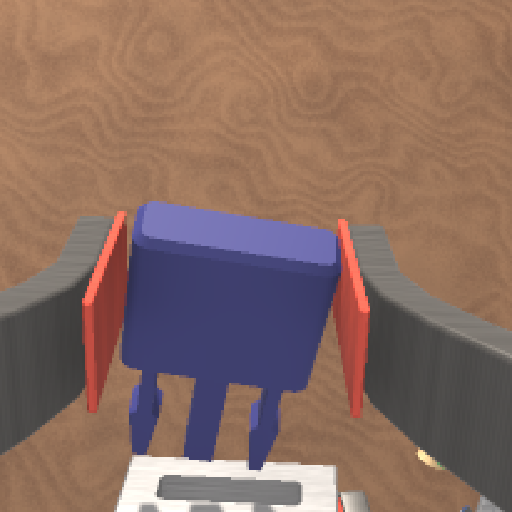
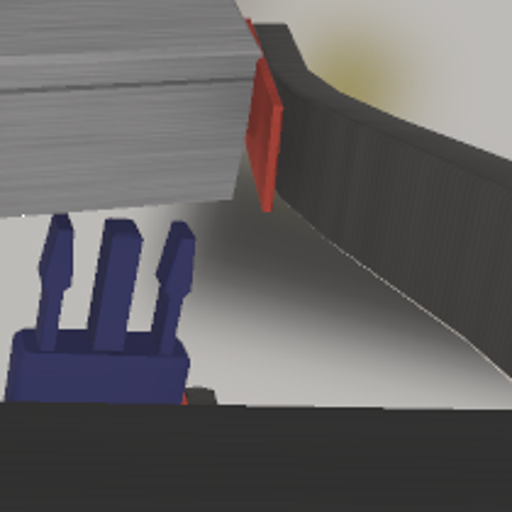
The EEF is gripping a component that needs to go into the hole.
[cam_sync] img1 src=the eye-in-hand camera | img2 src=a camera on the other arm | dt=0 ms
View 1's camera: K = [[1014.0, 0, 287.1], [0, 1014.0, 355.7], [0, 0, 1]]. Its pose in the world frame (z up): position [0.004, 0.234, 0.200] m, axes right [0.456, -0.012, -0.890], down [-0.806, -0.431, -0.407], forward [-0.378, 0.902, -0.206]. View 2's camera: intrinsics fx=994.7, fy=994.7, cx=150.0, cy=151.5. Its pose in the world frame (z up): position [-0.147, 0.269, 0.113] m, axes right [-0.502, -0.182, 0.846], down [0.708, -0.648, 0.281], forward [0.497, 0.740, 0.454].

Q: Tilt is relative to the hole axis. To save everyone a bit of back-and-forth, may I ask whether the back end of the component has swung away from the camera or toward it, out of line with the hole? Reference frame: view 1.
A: Toward
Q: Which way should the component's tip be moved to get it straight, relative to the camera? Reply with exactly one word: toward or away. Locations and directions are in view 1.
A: toward
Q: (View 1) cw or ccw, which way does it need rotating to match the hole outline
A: cw
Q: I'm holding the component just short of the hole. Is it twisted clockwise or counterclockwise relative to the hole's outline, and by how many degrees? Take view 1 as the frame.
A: Counterclockwise, 2.6 degrees.
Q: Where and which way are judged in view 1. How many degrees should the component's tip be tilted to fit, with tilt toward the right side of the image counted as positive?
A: 7.2°
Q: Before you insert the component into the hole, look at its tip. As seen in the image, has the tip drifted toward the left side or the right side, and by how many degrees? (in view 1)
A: The left side, 7.2 degrees
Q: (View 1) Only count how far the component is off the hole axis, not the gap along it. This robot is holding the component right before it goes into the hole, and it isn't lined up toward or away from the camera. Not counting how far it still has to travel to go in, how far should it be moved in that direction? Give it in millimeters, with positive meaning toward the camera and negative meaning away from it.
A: -2.4 mm
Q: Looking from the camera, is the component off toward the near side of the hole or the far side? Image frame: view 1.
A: Near side
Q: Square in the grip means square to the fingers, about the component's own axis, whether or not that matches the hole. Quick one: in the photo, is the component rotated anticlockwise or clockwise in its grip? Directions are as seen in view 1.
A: It's rotated clockwise in its grip.
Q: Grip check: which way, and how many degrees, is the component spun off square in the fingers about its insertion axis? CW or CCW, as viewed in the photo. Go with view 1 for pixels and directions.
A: CW 2.1°
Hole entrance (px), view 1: [229, 489]
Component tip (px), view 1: [198, 446]
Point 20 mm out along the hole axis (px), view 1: [232, 374]
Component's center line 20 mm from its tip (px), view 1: [216, 354]
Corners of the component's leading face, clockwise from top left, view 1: [136, 422], [263, 440], [261, 471], [131, 453]
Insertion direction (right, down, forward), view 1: [-0.04, 0.90, 0.43]
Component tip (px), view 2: [124, 225]
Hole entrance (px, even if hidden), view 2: [92, 165]
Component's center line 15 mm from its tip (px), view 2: [107, 321]
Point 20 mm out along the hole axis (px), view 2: [83, 268]
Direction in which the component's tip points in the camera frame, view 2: [0.17, -0.93, -0.32]
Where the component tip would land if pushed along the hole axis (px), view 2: [130, 176]
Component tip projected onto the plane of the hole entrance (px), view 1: [198, 498]
